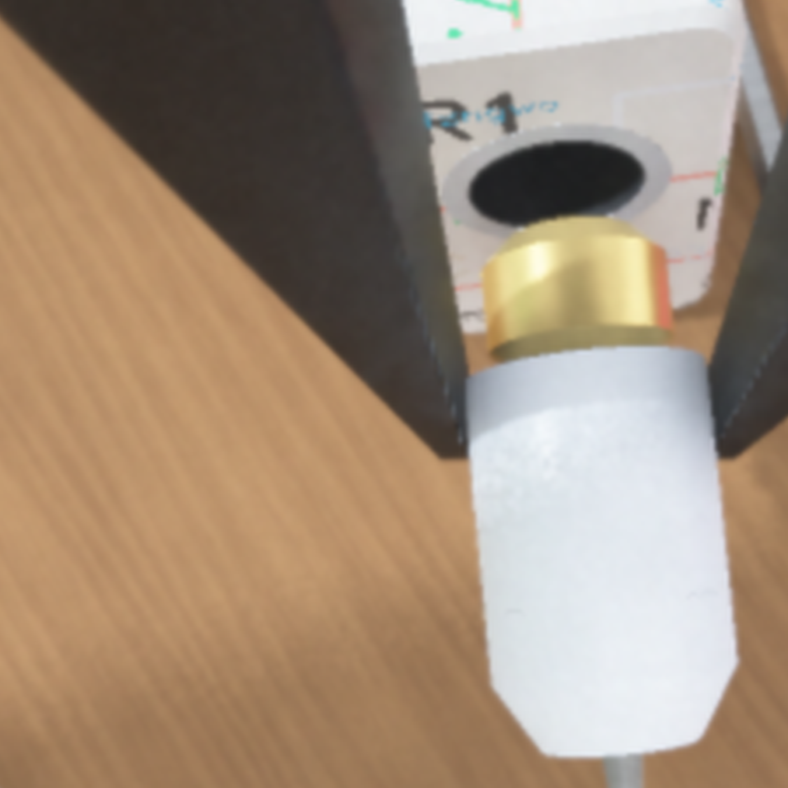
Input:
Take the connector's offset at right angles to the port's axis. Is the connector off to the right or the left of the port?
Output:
It's off to the right.
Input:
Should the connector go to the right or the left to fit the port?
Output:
It should go to the left.
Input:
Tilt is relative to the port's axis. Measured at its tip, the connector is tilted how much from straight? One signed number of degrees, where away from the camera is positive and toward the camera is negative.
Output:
-9.0°
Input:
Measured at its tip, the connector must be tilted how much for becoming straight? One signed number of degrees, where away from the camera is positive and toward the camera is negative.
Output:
+9.0°
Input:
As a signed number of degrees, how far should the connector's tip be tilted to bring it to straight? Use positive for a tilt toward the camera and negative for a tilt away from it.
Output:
-9.0°
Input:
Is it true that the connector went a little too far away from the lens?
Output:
No
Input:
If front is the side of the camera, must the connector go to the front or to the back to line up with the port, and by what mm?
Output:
To the back, 6.7 mm.
